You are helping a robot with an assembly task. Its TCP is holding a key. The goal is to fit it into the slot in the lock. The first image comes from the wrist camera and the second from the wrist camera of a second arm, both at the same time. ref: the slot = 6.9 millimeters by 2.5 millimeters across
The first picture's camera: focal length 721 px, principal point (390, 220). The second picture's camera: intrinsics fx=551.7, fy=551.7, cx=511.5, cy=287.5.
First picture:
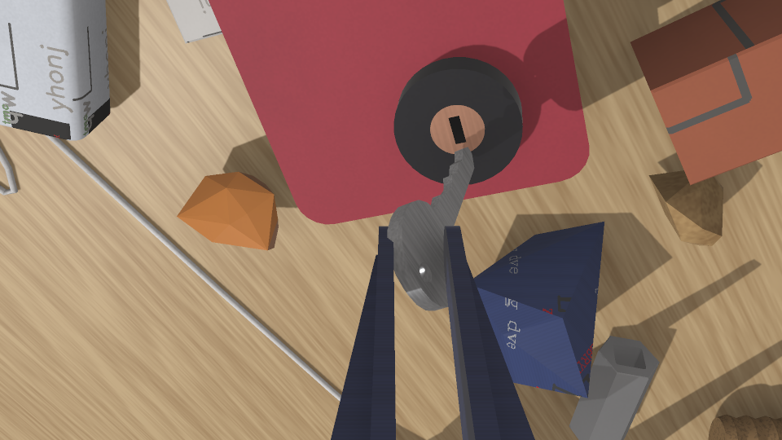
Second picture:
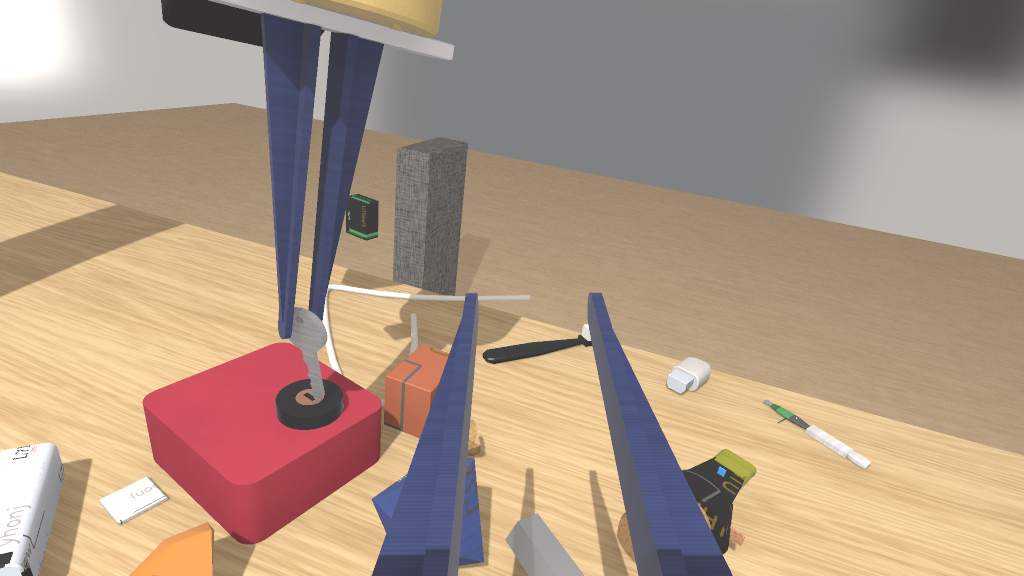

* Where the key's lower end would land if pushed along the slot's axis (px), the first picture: (466, 149)
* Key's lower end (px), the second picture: (318, 399)
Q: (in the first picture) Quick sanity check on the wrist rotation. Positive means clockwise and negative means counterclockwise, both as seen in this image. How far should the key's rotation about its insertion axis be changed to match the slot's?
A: 15°
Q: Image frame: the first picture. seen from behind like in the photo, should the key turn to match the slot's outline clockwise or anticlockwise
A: clockwise
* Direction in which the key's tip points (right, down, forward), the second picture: [-0.03, 0.85, 0.53]
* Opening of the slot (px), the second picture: (309, 396)
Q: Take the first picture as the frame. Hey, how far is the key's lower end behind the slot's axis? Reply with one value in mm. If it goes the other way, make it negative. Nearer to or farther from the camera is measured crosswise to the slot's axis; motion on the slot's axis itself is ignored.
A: 4.8
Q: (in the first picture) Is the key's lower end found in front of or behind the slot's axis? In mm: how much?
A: Behind, 4.8 mm
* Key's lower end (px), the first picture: (465, 151)
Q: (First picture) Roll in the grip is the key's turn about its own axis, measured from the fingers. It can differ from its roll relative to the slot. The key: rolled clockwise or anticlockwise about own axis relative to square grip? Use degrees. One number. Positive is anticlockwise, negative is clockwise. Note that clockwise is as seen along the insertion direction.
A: 33
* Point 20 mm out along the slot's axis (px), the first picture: (452, 173)
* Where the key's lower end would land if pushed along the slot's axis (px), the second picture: (318, 401)
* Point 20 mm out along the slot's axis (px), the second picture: (308, 360)
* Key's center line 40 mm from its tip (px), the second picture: (304, 328)
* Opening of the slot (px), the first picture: (457, 130)
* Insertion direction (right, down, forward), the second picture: [-0.12, 0.90, 0.42]
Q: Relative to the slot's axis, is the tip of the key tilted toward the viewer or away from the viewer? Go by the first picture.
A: Toward
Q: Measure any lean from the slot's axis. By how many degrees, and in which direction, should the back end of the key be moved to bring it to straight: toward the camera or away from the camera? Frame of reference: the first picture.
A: 3°, toward the camera
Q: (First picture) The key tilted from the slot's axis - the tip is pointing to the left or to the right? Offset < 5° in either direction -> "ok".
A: Right
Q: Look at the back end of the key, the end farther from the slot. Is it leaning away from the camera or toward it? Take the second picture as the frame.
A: Toward it
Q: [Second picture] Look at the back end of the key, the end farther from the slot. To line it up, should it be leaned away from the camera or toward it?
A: Away
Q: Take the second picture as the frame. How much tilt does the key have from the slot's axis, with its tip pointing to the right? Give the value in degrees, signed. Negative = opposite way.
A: 7
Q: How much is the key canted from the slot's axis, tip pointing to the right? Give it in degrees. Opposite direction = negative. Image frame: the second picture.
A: 7
